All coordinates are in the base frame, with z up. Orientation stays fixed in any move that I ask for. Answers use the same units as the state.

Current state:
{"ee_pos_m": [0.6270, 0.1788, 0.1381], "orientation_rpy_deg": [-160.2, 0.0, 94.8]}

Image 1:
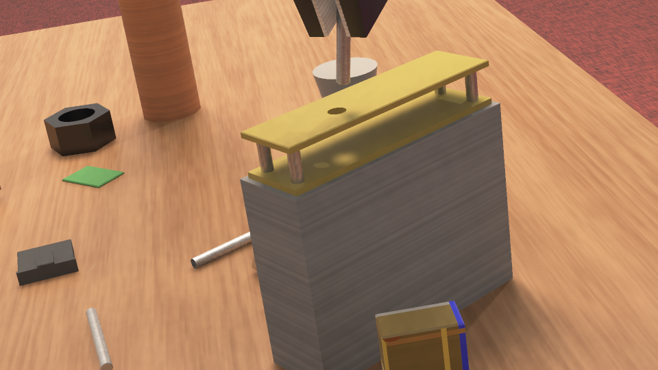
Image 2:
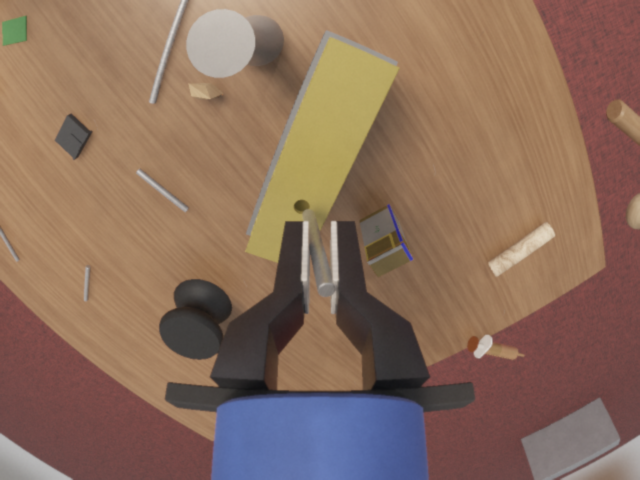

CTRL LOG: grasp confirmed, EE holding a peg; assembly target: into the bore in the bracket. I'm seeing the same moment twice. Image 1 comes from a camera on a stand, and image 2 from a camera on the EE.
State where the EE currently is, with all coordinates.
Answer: [0.6270, 0.1788, 0.1381]
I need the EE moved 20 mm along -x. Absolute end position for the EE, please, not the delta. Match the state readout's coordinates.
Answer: [0.6070, 0.1788, 0.1381]
